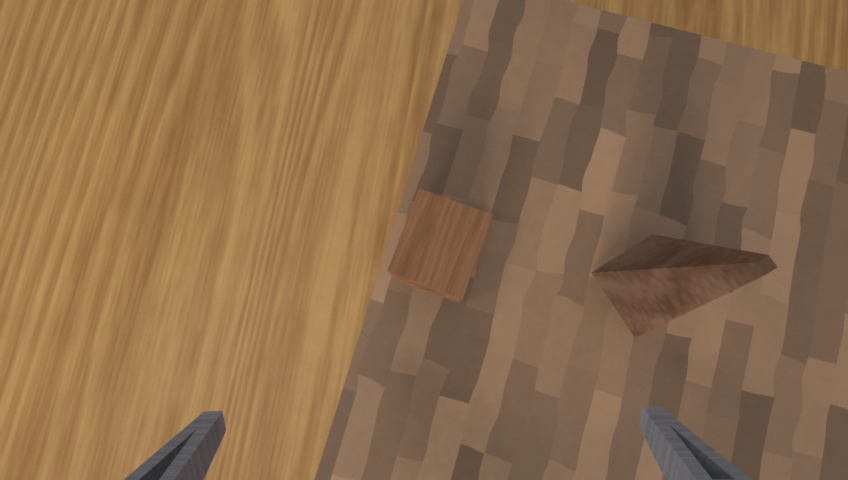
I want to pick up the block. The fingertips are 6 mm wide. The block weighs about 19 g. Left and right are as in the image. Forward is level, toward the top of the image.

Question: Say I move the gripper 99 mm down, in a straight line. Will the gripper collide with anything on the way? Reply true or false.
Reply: true
